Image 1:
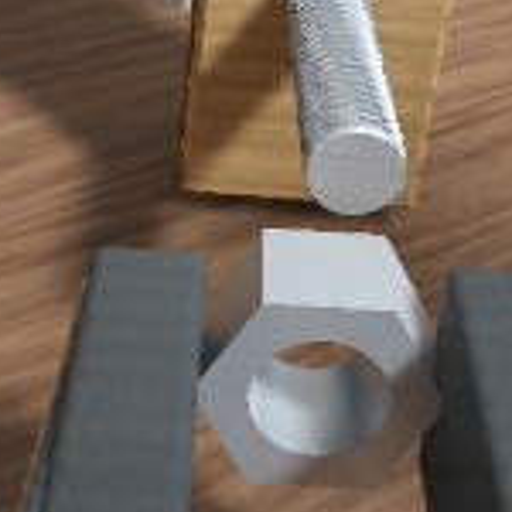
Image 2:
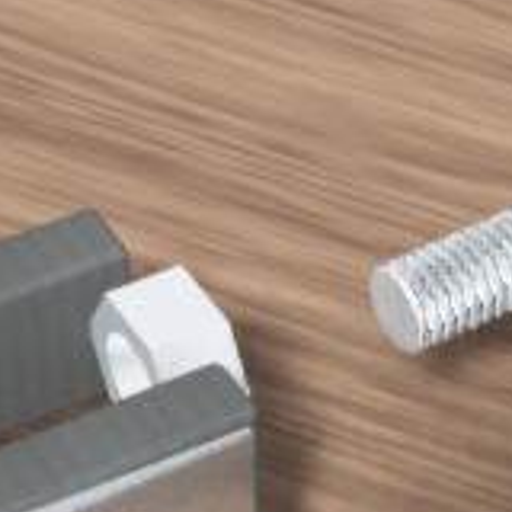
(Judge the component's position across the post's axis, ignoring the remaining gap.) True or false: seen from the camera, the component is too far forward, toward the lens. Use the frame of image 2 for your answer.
False

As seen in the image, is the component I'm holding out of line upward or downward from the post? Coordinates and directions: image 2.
upward

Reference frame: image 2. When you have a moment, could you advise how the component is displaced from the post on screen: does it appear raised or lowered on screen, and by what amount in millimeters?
Raised, 3.9 mm

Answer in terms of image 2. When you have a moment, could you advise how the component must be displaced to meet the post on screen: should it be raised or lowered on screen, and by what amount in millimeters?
Lowered, 3.9 mm

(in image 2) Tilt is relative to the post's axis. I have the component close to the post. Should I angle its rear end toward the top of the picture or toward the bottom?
Bottom

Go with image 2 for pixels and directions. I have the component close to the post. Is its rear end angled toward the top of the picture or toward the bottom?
Top

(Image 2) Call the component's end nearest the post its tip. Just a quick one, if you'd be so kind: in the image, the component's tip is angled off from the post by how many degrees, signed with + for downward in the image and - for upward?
+2°
